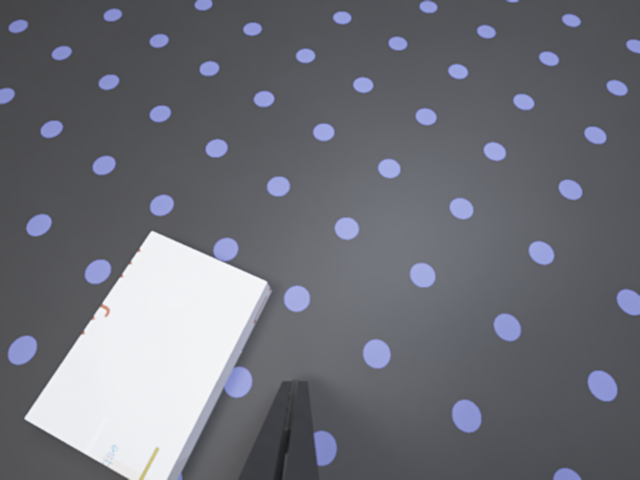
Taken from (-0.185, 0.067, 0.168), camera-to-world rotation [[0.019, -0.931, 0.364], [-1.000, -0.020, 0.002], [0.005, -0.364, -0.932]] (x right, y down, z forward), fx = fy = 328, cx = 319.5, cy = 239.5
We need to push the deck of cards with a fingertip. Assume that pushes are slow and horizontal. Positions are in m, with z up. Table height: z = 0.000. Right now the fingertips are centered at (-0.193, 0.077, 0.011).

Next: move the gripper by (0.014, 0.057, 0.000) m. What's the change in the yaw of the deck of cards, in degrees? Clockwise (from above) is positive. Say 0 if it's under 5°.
0
